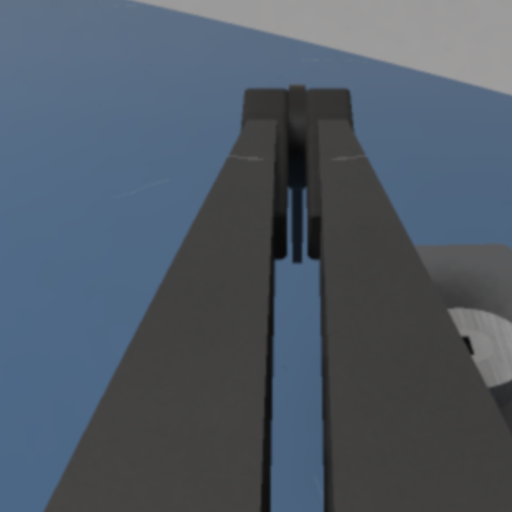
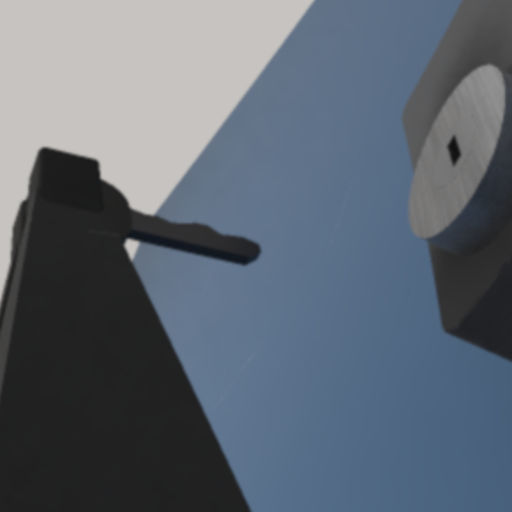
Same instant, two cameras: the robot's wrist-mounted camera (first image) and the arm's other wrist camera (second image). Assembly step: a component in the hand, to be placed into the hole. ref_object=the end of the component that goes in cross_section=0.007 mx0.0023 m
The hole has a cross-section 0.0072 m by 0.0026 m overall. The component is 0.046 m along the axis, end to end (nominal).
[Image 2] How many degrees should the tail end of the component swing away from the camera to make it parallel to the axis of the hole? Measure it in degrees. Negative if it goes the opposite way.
+15
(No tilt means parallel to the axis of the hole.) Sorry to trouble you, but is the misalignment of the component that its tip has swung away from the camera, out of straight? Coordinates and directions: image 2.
Yes
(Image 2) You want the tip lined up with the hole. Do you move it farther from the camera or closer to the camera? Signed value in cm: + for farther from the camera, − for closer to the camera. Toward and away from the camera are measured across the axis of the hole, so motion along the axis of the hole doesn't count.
-2.67
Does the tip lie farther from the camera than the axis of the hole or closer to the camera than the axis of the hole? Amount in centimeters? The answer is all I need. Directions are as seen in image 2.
Farther, 2.67 cm
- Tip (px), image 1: [297, 260]
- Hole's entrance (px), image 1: [466, 345]
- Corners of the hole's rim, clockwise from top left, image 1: [458, 336], [469, 336], [474, 355], [463, 355]
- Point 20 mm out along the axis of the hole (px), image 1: [476, 274]
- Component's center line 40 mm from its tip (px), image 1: [297, 121]
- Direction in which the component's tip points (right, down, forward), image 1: [0.00, 0.78, 0.62]
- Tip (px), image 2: [257, 252]
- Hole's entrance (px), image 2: [454, 150]
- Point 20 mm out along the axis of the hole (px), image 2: [348, 99]
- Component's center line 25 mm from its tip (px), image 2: [137, 224]
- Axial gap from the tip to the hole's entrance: 1.87 cm
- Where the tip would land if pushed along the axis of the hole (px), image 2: [342, 288]
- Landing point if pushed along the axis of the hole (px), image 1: [297, 325]
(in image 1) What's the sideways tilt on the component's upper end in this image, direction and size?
Right, 3°
